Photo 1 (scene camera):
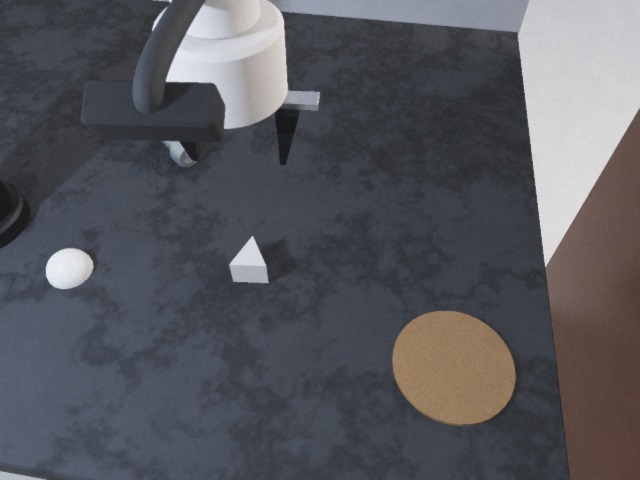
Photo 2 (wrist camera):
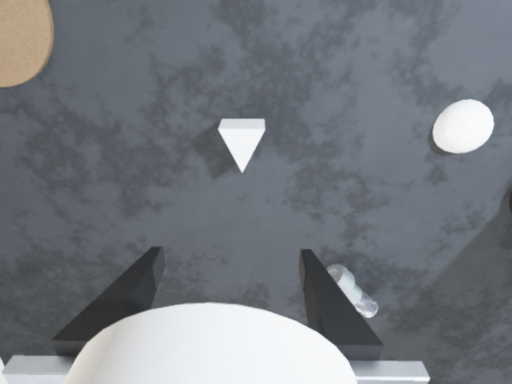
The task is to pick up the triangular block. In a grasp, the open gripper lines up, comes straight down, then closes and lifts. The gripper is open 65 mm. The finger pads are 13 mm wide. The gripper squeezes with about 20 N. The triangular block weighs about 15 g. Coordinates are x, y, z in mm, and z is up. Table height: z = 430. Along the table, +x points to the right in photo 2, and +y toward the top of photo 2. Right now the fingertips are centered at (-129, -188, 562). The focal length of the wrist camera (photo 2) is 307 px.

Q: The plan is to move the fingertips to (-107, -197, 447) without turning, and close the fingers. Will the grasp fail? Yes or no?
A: Yes
